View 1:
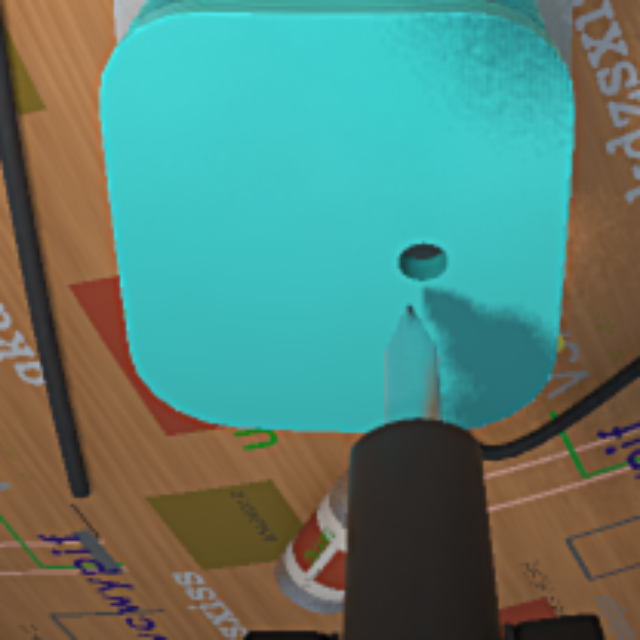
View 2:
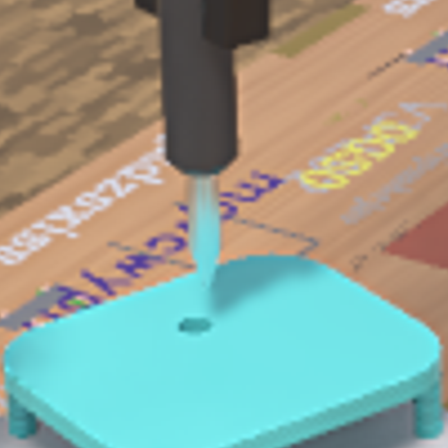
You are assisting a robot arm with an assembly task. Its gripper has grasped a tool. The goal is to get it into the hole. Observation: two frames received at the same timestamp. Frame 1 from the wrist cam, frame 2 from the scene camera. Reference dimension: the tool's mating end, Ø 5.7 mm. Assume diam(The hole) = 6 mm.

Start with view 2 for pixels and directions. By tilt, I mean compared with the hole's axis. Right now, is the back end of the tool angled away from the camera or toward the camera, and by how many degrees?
Away from the camera, 2 degrees

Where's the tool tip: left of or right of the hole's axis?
right

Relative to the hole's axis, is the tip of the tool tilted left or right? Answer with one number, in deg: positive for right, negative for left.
0

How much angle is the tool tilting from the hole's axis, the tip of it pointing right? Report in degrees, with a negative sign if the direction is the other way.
0
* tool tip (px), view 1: (409, 307)
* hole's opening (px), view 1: (423, 262)
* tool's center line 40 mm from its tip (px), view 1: (419, 570)
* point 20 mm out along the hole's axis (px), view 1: (425, 366)
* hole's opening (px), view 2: (194, 325)
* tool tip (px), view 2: (207, 290)
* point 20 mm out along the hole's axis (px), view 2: (189, 222)
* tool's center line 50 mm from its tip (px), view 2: (196, 17)
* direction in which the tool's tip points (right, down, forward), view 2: [0.03, 0.88, 0.48]
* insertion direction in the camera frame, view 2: [0.03, 0.86, 0.51]
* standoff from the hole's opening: 6.9 mm
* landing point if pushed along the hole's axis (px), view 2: (208, 325)
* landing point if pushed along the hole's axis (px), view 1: (409, 273)
